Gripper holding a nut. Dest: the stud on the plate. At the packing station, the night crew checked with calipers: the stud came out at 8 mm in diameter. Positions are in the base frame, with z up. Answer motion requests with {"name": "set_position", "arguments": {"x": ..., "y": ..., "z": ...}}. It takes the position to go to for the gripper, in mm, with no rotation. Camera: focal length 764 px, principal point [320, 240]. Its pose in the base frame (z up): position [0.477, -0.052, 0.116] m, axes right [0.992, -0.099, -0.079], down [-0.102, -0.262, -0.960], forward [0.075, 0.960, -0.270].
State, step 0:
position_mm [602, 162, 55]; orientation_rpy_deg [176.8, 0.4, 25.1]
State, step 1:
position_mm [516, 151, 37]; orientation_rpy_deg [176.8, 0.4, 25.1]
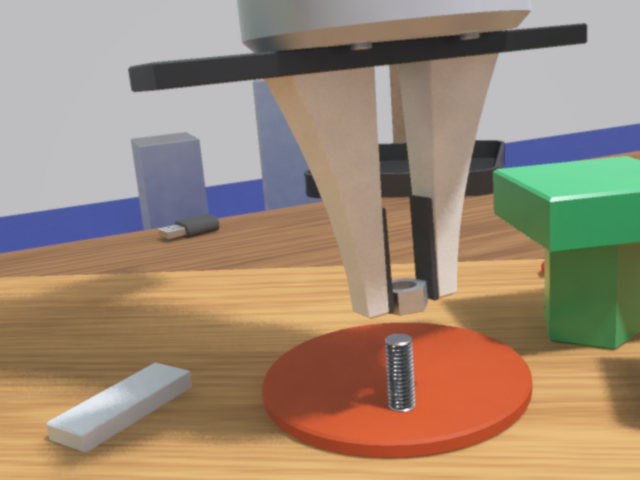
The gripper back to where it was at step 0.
{"name": "set_position", "arguments": {"x": 602, "y": 162, "z": 55}}
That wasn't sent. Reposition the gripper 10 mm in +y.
{"name": "set_position", "arguments": {"x": 516, "y": 161, "z": 37}}
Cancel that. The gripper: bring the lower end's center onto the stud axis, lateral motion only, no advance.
{"name": "set_position", "arguments": {"x": 514, "y": 150, "z": 37}}
